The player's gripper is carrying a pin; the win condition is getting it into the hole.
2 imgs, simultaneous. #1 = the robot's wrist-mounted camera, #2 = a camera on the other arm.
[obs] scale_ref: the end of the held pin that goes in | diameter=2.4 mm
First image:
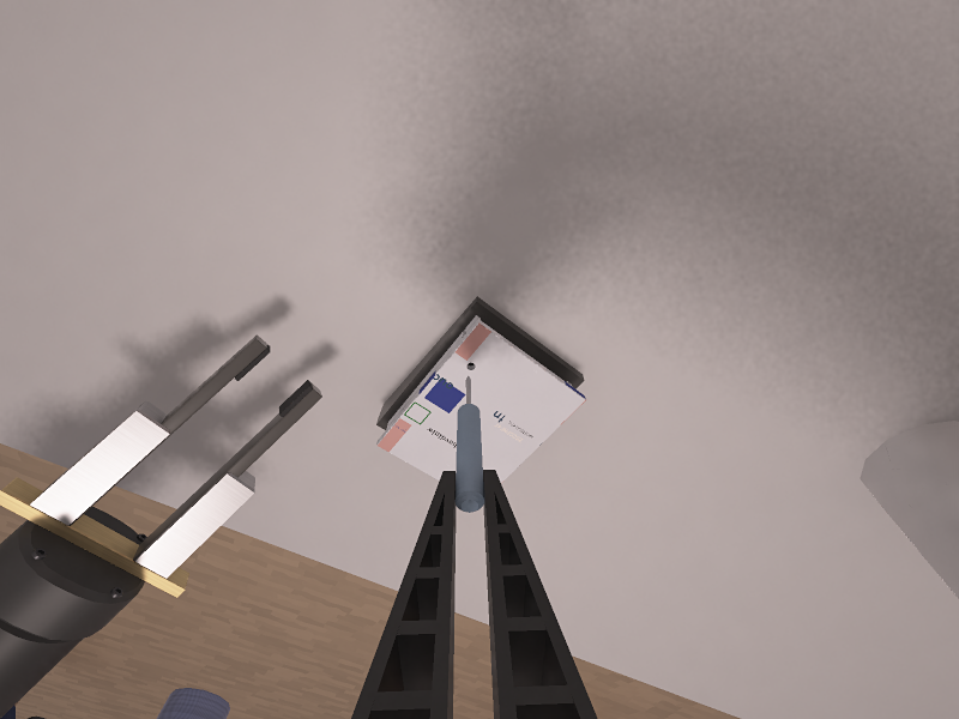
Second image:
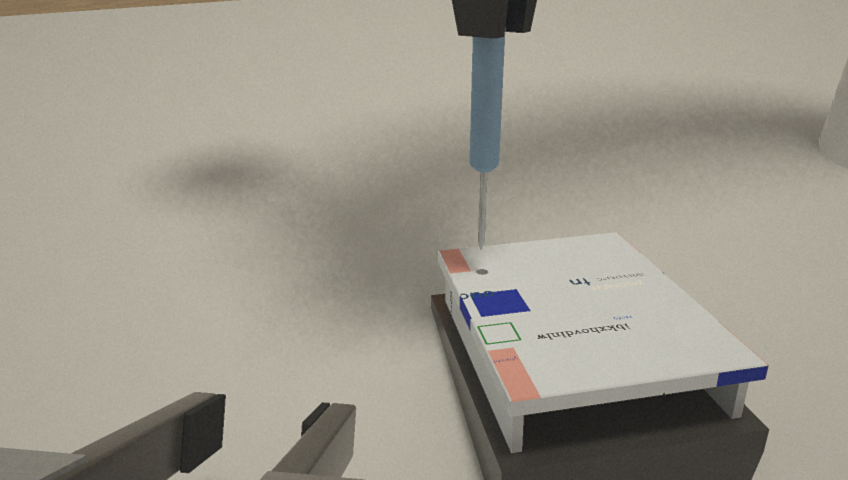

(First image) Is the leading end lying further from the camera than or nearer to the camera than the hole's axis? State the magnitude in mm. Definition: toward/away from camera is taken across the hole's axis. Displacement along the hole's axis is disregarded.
further, 0.4 mm
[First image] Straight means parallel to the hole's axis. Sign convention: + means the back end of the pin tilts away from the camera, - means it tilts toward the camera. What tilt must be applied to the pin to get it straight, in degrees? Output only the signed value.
-2
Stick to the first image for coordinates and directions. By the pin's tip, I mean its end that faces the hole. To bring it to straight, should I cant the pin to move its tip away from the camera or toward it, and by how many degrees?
Tip away from the camera, 2°
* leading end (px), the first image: [468, 375]
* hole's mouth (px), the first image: [471, 366]
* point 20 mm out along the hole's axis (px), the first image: [471, 386]
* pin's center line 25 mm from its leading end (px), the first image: [468, 404]
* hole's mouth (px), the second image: [482, 271]
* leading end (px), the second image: [481, 250]
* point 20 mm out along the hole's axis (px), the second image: [482, 219]
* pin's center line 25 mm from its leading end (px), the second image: [483, 182]
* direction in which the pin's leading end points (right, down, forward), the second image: [0.01, 0.90, 0.44]
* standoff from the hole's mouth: 9.2 mm
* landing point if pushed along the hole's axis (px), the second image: [480, 273]
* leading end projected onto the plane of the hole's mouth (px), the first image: [468, 367]
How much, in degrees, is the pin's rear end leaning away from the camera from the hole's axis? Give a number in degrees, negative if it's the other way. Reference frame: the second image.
-1
